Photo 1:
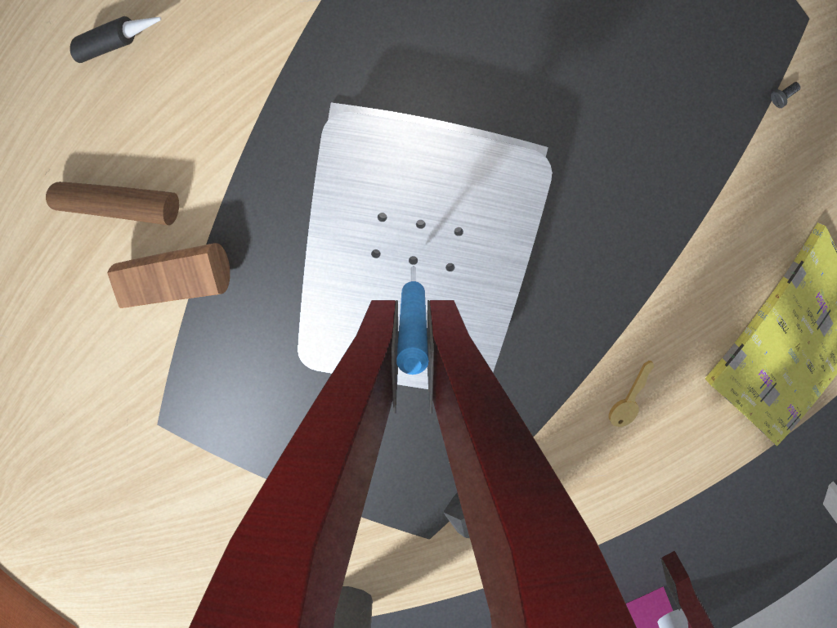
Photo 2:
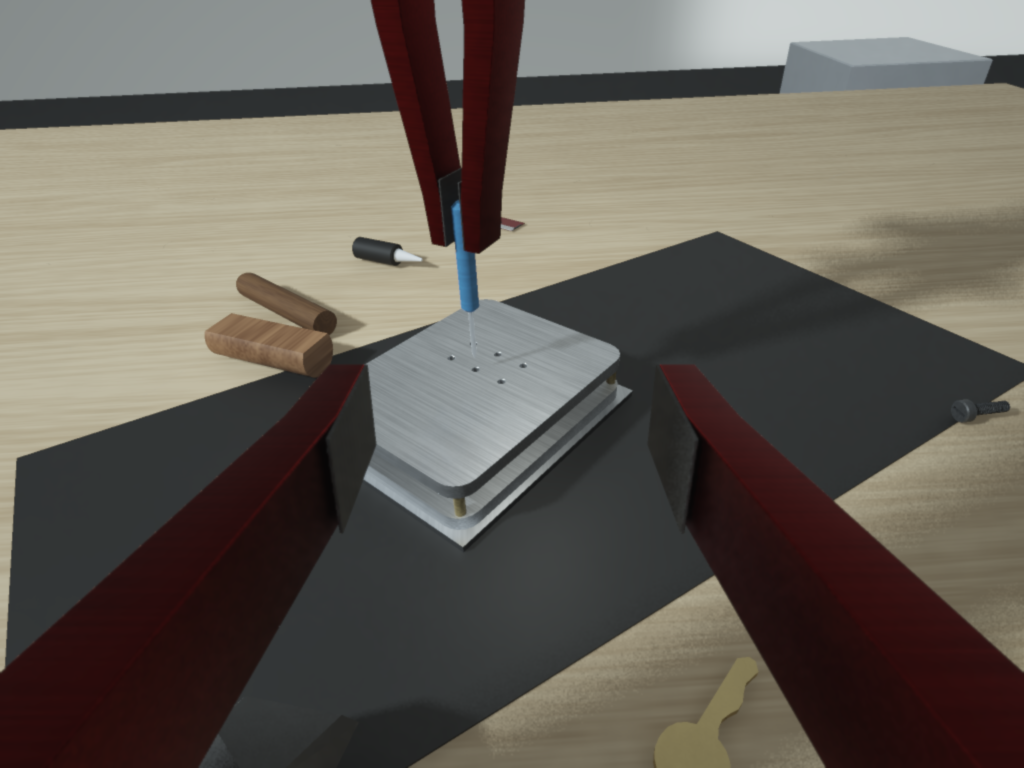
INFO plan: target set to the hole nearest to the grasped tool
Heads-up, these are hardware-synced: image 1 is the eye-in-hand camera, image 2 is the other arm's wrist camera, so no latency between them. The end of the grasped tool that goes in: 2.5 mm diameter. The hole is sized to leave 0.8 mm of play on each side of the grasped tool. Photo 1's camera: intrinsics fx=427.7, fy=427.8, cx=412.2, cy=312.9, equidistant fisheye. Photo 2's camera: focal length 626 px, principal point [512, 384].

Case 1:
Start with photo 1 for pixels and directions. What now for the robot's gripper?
It's lined up and straight, so slide it straight in.
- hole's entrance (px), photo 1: [413, 260]
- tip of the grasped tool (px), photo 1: [413, 265]
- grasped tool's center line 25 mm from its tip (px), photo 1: [413, 287]
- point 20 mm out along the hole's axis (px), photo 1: [413, 276]
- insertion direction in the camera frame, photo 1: [0.00, -0.43, 0.90]
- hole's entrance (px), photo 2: [475, 369]
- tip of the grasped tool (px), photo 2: [474, 357]
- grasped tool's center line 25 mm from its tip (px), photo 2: [470, 314]
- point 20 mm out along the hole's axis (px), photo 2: [472, 335]
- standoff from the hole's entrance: 0.0071 m
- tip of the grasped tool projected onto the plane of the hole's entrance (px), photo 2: [475, 369]
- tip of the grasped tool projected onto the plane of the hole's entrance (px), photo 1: [413, 260]
